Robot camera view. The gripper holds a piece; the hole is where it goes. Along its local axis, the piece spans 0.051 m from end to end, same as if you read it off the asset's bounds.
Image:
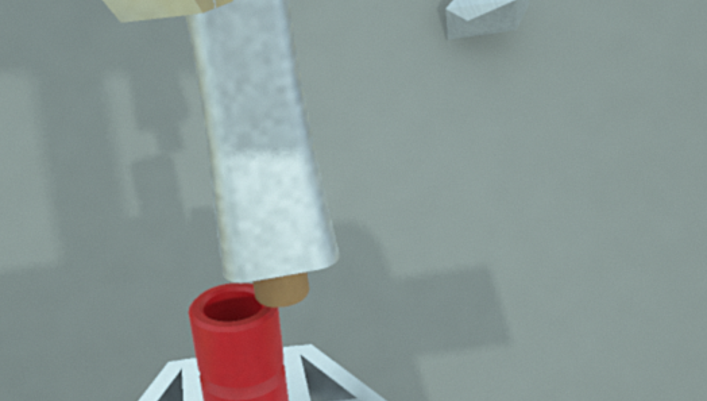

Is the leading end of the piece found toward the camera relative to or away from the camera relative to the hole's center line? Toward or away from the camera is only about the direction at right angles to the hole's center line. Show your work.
Tip at [282, 293], hole at [232, 303]
Gap along the axis ≈ 1.5 mm
Pushed straight in, it lands at [283, 306]
Its miss has a component of 8.5 px toward the camera
Scale that way ≈ 5.18 px/mm
Offset = 8.5 / 5.18 = 1.6 mm
=> Toward

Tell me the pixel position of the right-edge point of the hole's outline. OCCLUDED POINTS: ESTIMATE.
[262, 300]

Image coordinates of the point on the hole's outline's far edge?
[231, 288]

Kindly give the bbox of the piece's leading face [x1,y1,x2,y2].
[255, 279, 309, 308]

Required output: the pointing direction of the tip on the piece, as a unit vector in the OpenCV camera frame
[0.21, 0.90, 0.38]

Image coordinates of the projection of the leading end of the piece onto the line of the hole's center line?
[230, 290]
